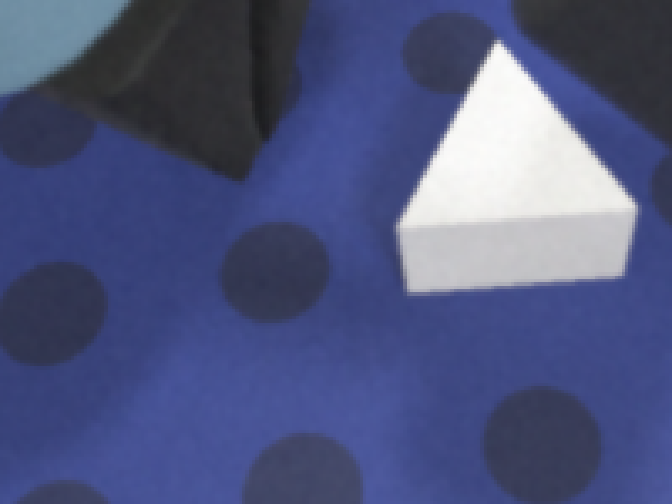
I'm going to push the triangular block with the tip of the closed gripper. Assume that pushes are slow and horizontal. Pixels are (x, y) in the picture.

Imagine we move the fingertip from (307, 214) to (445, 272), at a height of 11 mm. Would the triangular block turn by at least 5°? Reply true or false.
true
